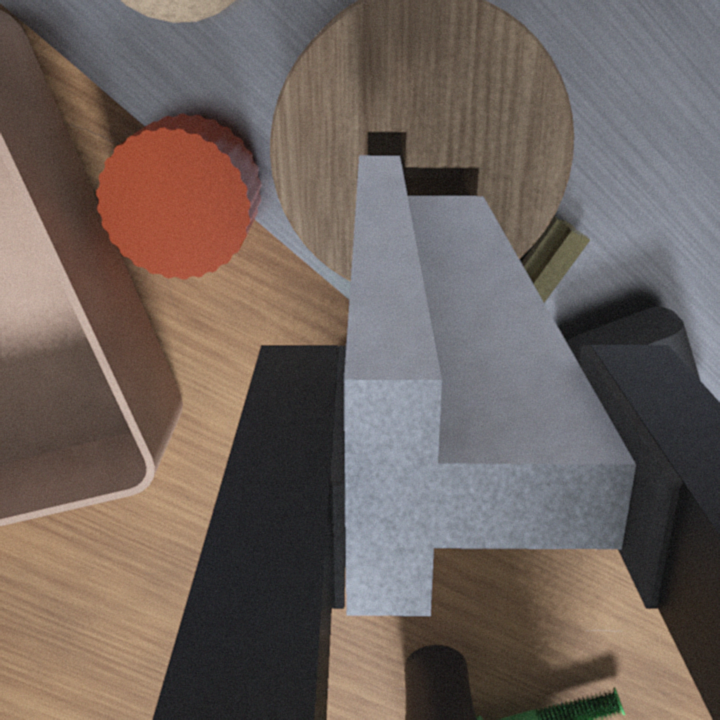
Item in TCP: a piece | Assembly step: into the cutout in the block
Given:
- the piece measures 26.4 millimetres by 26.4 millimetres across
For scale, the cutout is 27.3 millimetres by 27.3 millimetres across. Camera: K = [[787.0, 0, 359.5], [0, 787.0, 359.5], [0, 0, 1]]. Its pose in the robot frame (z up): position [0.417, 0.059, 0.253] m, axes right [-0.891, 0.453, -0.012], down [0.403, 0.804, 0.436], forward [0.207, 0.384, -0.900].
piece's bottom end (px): (420, 218)
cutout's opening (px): (422, 188)
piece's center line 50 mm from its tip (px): (438, 298)
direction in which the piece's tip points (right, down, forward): [0.01, -0.42, 0.91]
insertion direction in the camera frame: [0.01, -0.44, 0.90]
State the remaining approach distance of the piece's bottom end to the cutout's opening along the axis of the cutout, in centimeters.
Can't tell exactly when looking along the axis: probably 1.80 to 3.90 cm. A side view would help.
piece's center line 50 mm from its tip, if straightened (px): (438, 304)
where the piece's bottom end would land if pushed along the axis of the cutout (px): (414, 188)
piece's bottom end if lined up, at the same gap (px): (430, 218)
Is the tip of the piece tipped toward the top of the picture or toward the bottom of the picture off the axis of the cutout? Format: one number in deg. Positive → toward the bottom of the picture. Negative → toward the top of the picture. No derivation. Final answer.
1
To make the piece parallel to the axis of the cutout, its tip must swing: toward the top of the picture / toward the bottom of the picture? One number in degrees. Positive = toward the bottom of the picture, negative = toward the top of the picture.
-1
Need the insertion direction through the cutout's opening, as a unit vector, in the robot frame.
[0.00, 0.00, -1.00]
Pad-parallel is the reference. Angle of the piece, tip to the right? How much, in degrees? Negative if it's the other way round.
1
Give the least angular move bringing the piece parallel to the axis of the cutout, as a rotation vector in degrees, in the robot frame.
[-1, 1, 0]
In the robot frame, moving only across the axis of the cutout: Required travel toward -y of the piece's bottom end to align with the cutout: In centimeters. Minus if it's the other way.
-0.11
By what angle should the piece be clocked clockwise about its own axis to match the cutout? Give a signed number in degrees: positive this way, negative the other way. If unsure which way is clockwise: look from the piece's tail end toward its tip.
0
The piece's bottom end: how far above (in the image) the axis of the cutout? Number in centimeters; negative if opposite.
0.02
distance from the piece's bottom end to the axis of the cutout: 0.21 cm
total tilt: 1 degree
